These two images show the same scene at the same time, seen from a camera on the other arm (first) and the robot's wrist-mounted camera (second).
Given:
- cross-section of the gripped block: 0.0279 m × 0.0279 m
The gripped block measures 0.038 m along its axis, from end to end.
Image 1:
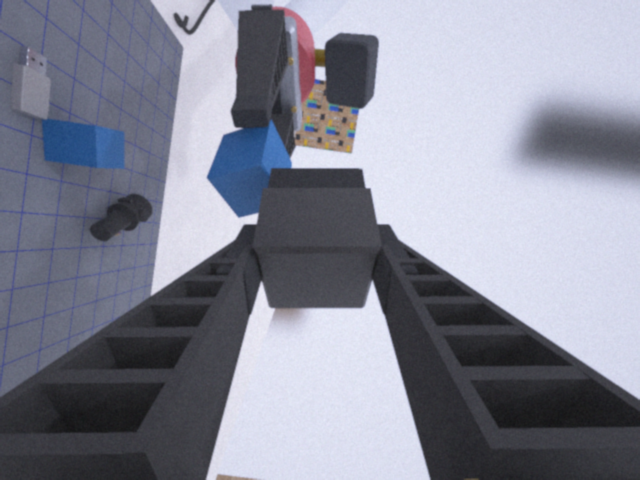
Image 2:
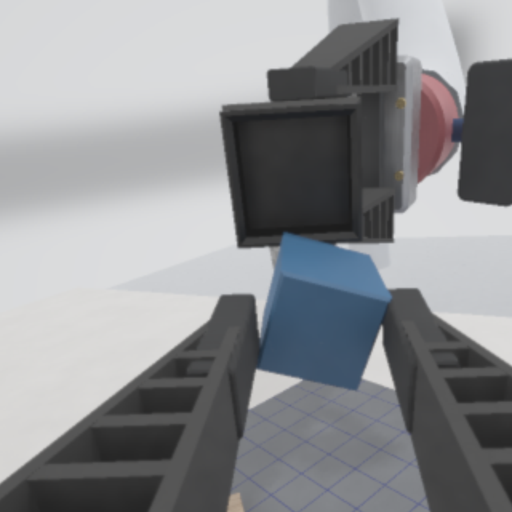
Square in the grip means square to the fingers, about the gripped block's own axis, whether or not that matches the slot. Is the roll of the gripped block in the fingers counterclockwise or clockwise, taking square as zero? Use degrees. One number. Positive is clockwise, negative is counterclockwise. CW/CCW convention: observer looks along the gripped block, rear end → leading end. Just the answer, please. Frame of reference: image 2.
+18
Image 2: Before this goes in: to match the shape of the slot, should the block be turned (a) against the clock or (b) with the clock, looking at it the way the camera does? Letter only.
a
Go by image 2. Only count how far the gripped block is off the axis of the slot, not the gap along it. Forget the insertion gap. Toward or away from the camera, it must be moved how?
Toward the camera
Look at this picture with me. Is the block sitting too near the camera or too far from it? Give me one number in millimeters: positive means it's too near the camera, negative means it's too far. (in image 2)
-32.2 mm
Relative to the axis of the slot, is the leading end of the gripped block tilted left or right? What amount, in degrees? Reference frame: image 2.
left, 1°
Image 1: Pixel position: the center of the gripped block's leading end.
[248, 194]
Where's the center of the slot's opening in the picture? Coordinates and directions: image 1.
[316, 202]
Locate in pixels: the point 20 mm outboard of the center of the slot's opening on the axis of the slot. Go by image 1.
[316, 176]
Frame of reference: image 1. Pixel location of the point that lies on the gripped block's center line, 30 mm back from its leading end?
[257, 156]
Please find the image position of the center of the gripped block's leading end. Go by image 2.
[315, 283]
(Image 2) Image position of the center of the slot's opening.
[295, 180]
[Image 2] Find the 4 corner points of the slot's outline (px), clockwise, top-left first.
[231, 122], [350, 115], [353, 233], [245, 239]
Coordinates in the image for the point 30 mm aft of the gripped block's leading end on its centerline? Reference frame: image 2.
[320, 323]
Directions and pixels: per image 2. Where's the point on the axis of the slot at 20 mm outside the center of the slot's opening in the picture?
[294, 193]
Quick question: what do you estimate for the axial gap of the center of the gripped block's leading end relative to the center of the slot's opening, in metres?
0.0012 m
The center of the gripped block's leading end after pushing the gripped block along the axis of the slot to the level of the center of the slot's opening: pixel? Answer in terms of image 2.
[315, 282]
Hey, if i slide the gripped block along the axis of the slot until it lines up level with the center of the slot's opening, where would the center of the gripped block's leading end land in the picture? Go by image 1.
[248, 195]
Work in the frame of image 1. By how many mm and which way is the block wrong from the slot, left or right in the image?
32.6 mm left
